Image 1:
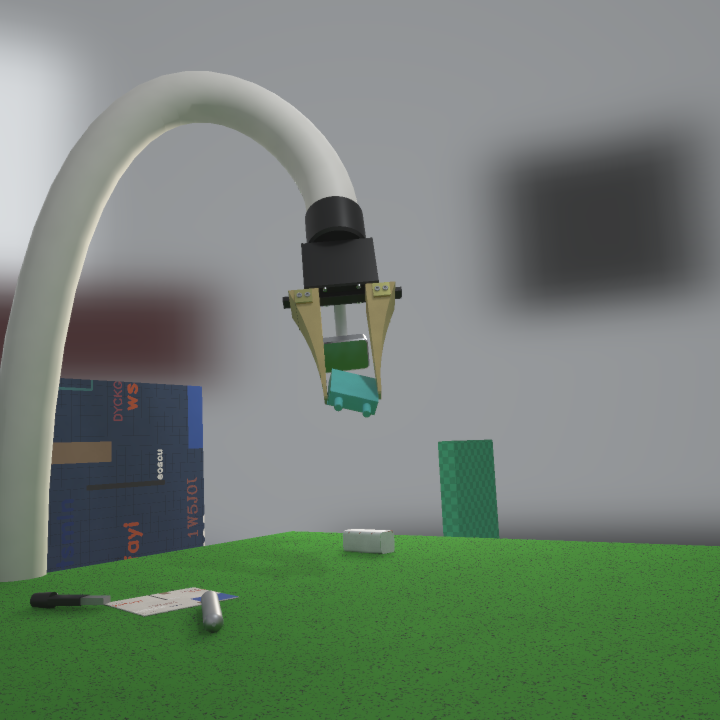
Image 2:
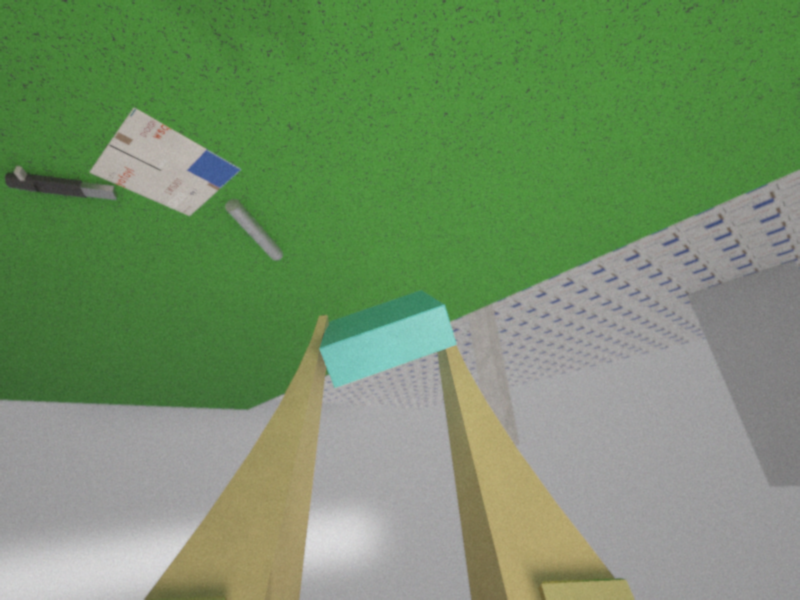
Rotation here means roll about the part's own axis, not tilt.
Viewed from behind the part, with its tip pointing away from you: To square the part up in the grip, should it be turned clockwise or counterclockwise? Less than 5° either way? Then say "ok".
clockwise
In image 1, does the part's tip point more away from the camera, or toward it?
toward
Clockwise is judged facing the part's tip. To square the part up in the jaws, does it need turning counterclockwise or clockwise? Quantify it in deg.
counterclockwise, 18°
